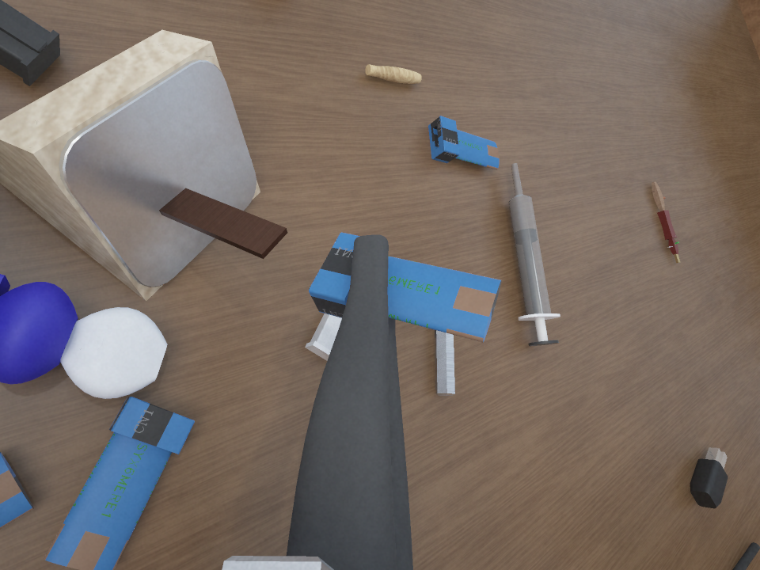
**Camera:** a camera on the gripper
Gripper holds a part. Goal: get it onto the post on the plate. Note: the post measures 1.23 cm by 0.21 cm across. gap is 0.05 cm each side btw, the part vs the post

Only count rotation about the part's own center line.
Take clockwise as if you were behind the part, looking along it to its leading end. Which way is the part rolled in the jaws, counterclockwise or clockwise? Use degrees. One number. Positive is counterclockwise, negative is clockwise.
5
